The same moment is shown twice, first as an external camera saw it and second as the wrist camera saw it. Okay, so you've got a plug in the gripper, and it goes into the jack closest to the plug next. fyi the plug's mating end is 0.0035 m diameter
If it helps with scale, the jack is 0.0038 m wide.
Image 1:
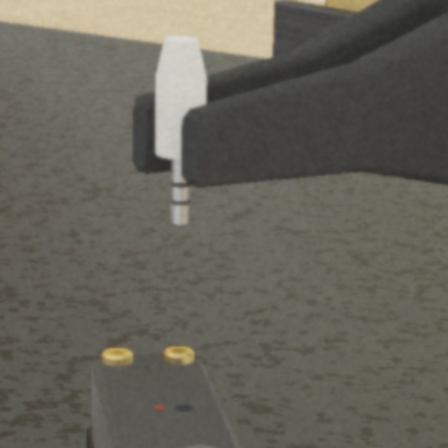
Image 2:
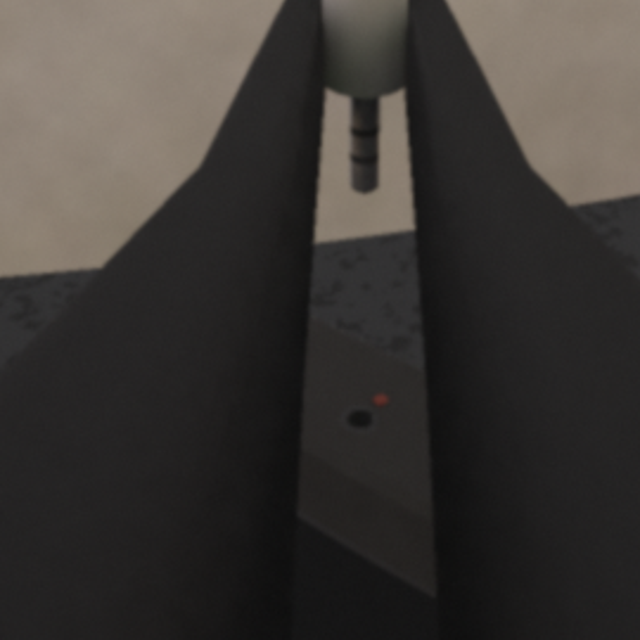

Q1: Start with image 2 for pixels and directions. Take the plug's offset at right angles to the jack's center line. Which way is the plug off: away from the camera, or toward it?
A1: away
